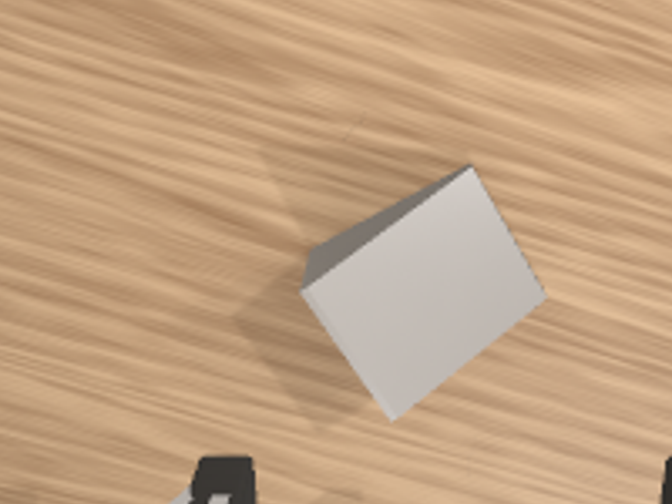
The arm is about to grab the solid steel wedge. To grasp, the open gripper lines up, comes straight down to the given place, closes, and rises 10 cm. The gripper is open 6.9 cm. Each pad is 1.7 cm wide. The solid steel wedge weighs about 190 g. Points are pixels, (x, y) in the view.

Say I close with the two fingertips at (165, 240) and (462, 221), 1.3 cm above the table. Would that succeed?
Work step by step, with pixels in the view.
Way in: clear.
The fingers overlap it by 0.7 cm from their tips.
They meet a corner or a slope.
That's too steep for friction to hold.
Answer: No.
